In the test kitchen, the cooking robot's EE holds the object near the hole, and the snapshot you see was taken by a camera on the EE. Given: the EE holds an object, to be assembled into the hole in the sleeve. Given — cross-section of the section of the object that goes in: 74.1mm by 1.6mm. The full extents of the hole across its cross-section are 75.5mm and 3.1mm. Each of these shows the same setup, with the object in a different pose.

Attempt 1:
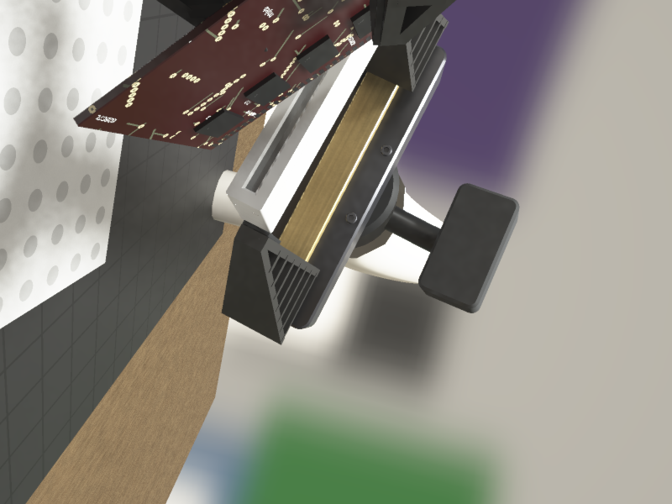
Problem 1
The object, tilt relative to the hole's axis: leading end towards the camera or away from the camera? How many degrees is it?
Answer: Away, 19°
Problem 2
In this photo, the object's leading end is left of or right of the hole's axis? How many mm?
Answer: Right, 2.4 mm
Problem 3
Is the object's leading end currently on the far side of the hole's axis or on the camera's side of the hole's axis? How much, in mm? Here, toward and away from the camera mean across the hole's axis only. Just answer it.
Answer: Camera's side, 5.5 mm
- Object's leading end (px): [324, 68]
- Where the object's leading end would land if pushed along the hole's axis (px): [325, 93]
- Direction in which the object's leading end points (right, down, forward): [0.15, -0.11, 0.98]

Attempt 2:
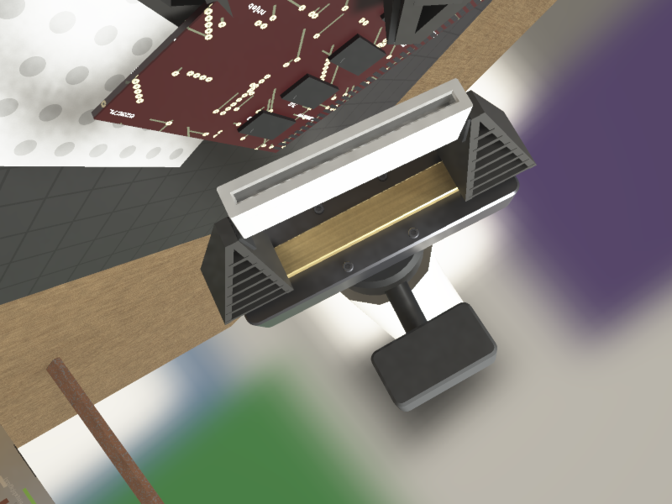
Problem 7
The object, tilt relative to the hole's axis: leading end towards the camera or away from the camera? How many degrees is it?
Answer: Away, 19°
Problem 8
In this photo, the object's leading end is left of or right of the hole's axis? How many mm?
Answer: Right, 8.3 mm
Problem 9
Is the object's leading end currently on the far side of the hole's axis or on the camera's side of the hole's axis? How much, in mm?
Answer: Far side, 5.2 mm
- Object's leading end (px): [382, 71]
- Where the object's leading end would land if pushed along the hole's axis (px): [374, 132]
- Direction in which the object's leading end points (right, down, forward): [0.48, -0.05, 0.88]

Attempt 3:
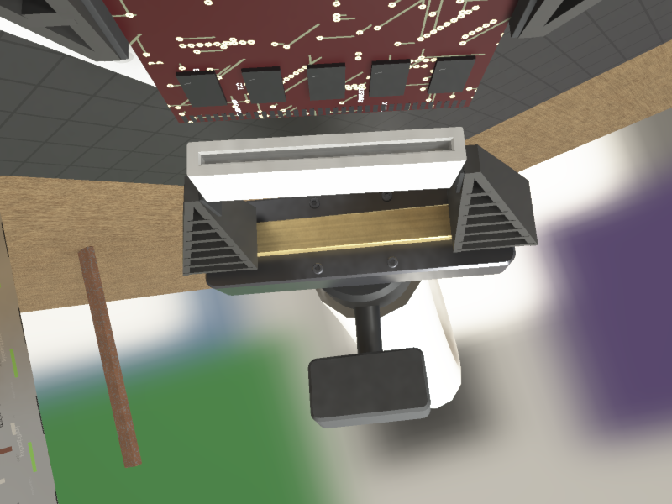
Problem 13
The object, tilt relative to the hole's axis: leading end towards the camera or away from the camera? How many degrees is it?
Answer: 0°
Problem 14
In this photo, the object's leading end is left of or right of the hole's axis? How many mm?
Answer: 0.0 mm
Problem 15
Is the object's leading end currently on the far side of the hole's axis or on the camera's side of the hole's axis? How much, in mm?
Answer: 0.0 mm
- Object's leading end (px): [323, 112]
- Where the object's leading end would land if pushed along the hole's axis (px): [326, 151]
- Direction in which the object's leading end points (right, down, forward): [0.01, 0.22, 0.98]

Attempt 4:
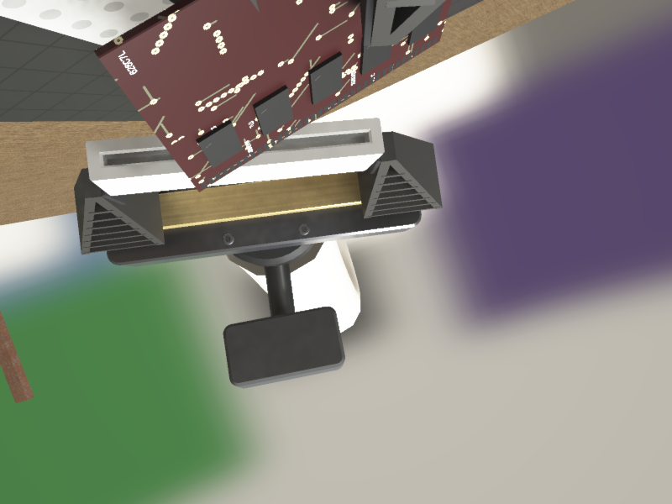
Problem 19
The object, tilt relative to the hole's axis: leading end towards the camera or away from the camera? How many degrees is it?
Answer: Towards, 6°
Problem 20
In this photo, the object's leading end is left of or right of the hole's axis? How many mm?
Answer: Right, 17.9 mm
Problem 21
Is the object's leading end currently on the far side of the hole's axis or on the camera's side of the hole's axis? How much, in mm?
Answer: Far side, 9.6 mm
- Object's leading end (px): [321, 112]
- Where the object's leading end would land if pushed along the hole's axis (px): [310, 134]
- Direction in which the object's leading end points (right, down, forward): [0.01, 0.22, 0.98]

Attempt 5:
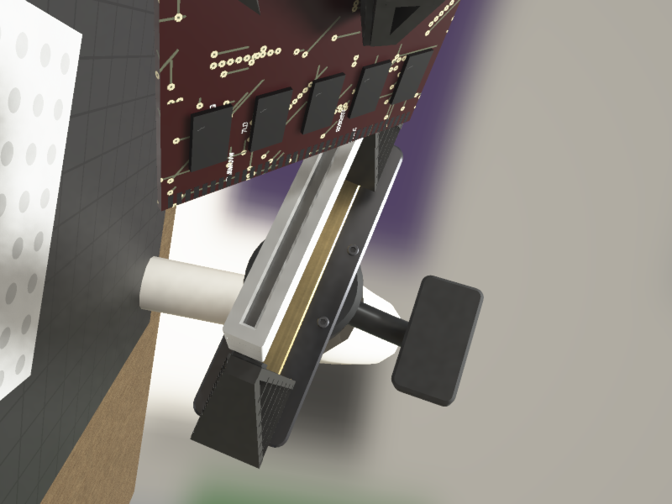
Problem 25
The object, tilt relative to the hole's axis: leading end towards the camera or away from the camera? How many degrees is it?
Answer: Towards, 18°
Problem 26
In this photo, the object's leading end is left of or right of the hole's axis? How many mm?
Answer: Left, 3.0 mm
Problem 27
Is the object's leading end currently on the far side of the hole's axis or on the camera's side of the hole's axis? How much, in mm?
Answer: Far side, 2.1 mm
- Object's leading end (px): [301, 158]
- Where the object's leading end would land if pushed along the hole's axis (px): [297, 189]
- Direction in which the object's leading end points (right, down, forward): [-0.23, 0.60, 0.77]

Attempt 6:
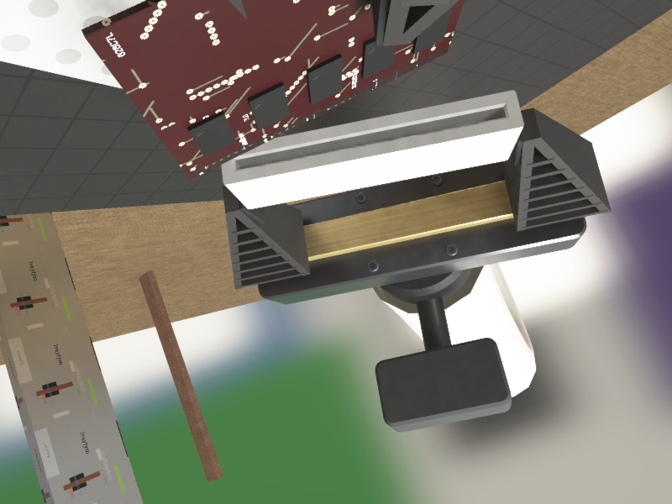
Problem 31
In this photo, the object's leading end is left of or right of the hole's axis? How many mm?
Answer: Left, 10.3 mm
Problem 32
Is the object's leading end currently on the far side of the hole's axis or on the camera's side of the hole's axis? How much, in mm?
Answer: Far side, 4.3 mm
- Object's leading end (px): [320, 112]
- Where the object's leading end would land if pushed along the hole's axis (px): [327, 133]
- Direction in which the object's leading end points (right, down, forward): [0.01, 0.22, 0.98]

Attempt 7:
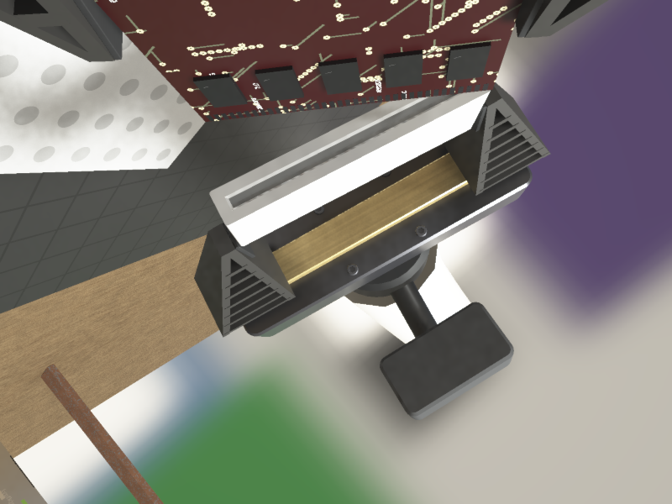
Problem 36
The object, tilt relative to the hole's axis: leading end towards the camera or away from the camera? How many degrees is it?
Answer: Away, 4°
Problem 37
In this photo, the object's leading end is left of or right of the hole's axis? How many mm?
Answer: Left, 2.5 mm
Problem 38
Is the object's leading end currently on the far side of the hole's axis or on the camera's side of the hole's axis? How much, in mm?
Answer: Far side, 4.2 mm
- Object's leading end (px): [344, 103]
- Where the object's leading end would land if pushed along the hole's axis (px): [344, 126]
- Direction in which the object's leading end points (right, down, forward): [0.12, 0.16, 0.98]

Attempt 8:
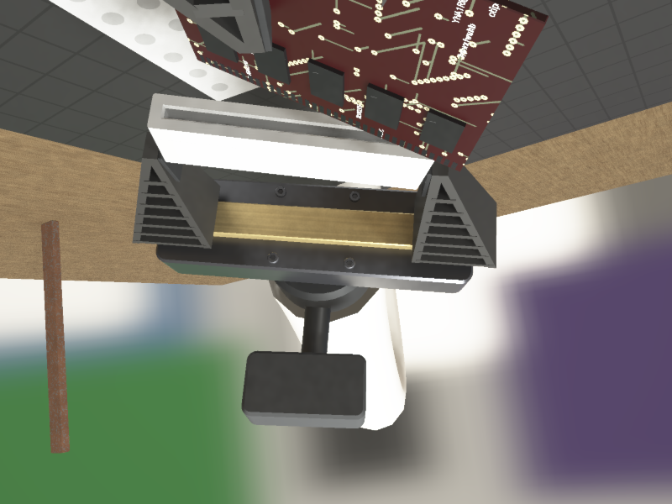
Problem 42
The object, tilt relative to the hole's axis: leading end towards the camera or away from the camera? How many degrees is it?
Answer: Away, 2°
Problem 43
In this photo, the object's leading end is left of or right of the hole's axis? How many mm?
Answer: Right, 8.2 mm
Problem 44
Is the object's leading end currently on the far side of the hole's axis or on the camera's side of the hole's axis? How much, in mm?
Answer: Camera's side, 4.9 mm
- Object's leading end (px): [326, 112]
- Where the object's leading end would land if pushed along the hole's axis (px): [322, 145]
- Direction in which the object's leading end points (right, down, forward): [0.01, 0.22, 0.98]
